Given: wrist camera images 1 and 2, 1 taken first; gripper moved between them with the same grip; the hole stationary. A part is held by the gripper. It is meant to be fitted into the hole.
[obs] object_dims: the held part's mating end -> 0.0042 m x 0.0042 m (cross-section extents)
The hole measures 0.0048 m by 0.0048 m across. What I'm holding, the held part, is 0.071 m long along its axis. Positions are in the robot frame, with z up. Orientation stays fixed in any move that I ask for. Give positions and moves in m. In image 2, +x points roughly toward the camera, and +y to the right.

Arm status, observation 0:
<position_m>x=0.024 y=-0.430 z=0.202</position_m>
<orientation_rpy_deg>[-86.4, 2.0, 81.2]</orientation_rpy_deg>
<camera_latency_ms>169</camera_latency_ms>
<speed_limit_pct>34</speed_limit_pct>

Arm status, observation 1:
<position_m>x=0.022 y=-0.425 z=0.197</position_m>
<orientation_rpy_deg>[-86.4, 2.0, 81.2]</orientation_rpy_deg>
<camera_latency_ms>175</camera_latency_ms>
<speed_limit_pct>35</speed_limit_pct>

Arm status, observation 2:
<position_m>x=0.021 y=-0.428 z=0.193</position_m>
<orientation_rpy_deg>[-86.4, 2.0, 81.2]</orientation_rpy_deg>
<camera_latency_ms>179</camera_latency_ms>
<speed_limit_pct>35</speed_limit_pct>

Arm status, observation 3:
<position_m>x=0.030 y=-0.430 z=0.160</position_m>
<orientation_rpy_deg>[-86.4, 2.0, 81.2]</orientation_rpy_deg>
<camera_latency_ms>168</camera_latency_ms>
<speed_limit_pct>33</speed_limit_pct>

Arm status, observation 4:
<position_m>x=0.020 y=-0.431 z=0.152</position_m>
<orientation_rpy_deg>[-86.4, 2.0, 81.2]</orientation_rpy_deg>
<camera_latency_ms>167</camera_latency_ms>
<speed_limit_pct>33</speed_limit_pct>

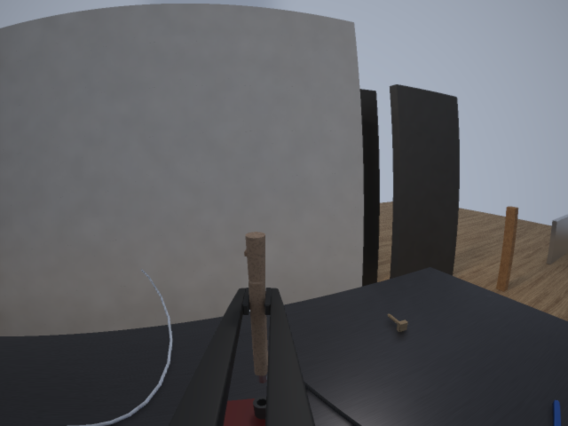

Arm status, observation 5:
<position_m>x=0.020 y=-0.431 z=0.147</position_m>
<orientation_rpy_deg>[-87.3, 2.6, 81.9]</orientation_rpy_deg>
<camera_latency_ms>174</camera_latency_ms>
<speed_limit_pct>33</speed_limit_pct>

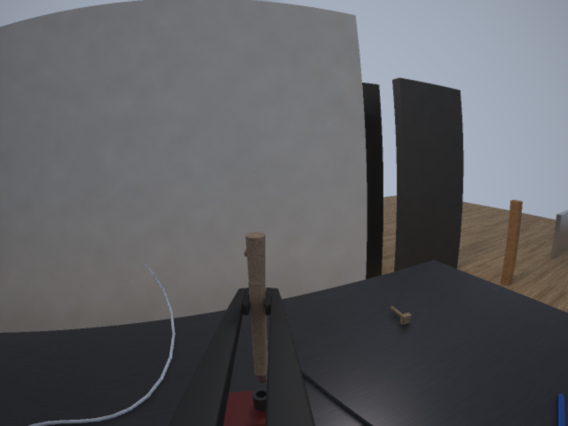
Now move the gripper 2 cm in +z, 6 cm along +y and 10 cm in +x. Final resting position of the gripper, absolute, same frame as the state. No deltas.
x=0.120 y=-0.371 z=0.167

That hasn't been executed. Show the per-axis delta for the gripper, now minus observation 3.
x=-0.010 y=-0.001 z=-0.013

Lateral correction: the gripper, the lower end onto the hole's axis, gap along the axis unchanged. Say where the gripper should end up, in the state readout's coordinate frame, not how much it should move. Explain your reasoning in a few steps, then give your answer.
Now at x=0.020 y=-0.431 z=0.147
Move by x=0.000 y=-0.001 z=0.000
x: 0.020 + 0.000 = 0.020
y: -0.431 - 0.001 = -0.432
z: 0.147 + 0.000 = 0.147
Answer: x=0.020 y=-0.432 z=0.147
